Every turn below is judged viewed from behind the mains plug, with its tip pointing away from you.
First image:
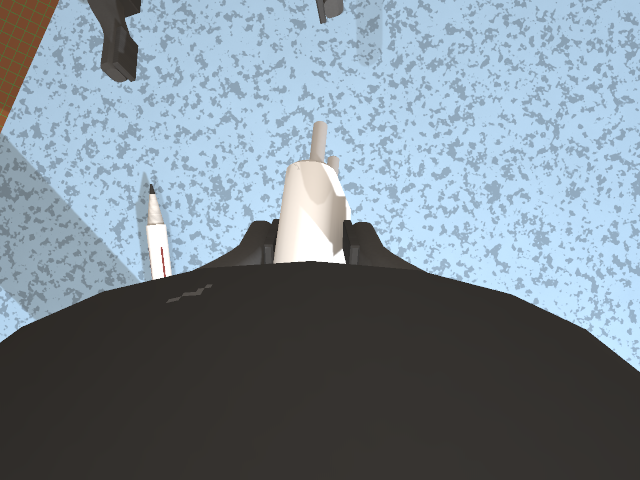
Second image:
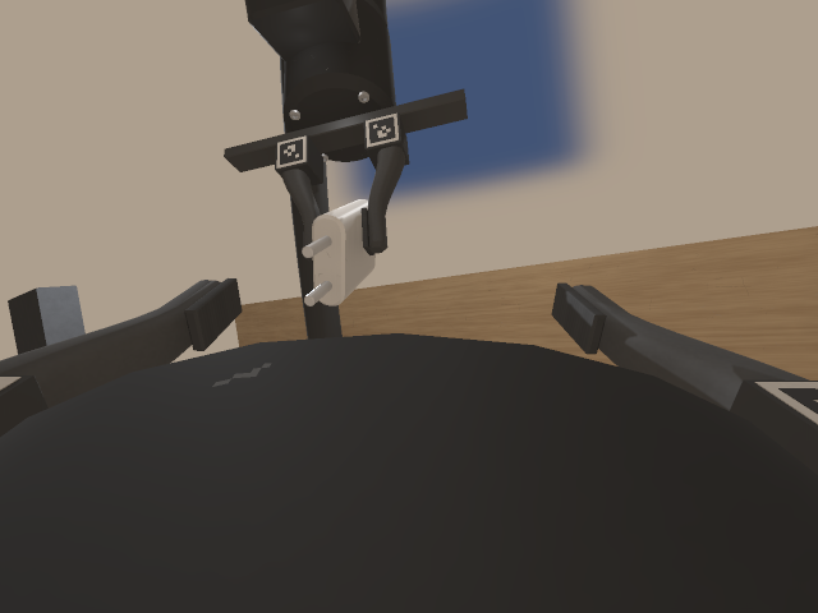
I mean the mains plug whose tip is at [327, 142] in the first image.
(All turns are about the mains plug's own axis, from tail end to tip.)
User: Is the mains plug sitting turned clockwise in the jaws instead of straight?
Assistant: no
